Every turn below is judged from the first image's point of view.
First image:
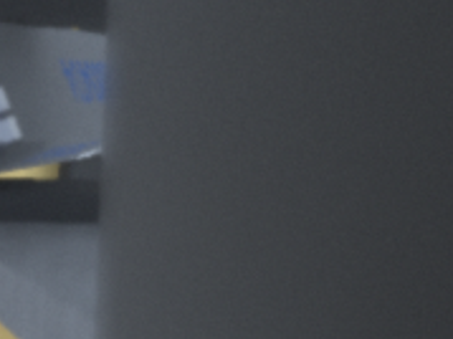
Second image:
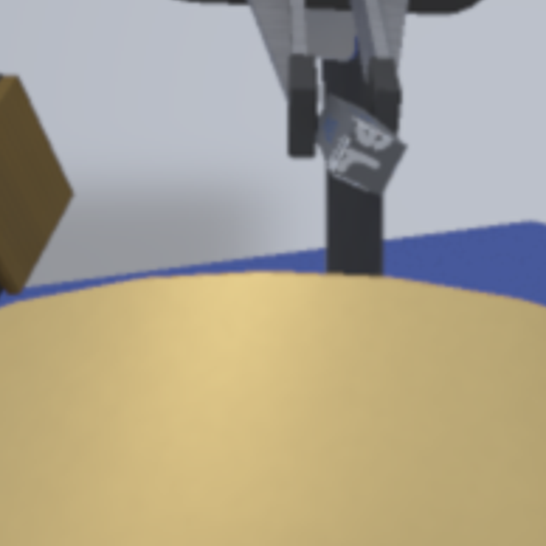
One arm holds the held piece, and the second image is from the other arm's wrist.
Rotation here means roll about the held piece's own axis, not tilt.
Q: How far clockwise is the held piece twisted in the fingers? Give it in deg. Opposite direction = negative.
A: -24
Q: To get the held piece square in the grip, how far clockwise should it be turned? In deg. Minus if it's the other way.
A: 24
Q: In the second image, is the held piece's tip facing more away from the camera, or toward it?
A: toward
